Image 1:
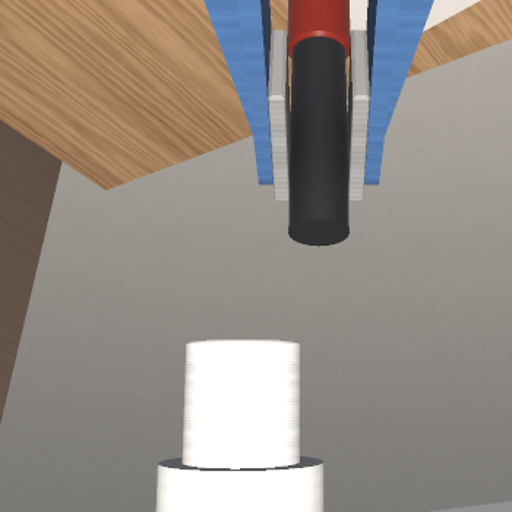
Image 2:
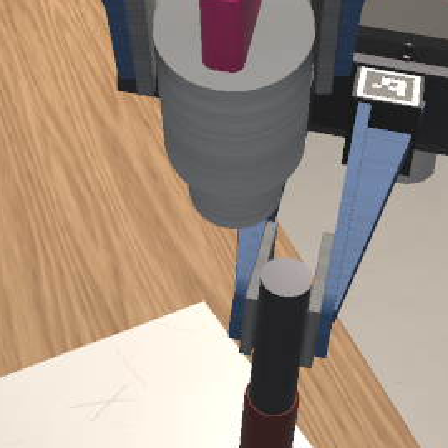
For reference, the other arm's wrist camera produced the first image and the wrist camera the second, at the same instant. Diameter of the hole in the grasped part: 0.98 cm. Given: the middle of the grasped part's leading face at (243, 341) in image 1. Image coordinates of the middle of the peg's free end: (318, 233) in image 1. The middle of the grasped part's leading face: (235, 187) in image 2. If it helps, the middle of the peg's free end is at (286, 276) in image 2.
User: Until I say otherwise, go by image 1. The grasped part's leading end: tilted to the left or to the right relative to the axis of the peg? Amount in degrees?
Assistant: left, 1 deg

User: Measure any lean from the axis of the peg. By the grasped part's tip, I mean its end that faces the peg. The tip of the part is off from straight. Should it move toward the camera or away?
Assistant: away

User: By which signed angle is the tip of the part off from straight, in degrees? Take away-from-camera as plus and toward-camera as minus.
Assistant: -17°

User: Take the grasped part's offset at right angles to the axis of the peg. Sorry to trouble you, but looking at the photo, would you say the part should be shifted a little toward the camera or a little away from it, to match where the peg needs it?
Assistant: away

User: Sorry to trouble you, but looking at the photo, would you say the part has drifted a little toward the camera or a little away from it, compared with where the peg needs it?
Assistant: toward
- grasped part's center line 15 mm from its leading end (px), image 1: (241, 454)
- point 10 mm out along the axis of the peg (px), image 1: (318, 295)
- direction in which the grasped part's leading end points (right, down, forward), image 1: [0.00, -0.97, 0.24]
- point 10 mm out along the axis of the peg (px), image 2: (291, 236)
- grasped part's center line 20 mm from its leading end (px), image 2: (234, 122)
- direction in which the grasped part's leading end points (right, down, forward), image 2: [0.01, 0.63, 0.78]
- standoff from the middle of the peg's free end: 17.4 mm
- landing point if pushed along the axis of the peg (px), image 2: (230, 258)
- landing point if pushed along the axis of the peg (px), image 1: (248, 229)
